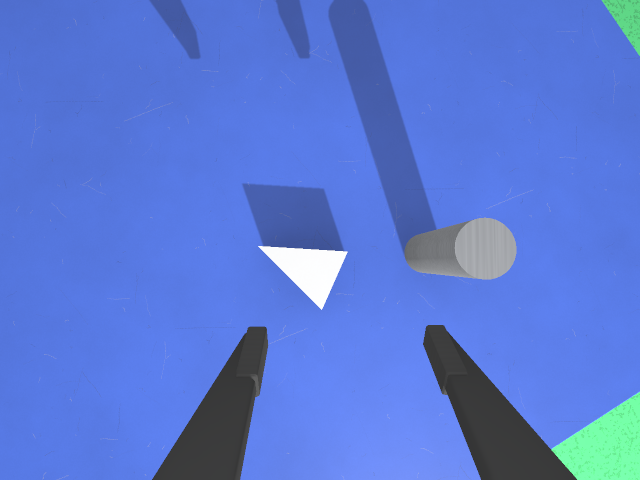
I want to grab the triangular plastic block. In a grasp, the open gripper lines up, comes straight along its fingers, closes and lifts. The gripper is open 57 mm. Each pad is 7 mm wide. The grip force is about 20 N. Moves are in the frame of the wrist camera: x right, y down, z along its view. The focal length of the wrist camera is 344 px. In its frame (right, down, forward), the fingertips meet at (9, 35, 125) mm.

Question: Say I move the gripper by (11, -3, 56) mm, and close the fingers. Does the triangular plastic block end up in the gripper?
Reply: No

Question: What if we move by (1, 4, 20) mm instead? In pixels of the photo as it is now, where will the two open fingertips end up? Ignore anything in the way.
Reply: (277, 332) and (412, 331)

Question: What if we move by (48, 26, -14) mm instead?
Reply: (408, 429) and (584, 428)

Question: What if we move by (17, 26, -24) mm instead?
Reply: (312, 448) and (505, 446)

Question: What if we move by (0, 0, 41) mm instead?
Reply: (280, 311) and (398, 310)

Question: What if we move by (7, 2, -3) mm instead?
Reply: (287, 344) and (447, 343)

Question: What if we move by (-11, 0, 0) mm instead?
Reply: (236, 336) and (393, 334)
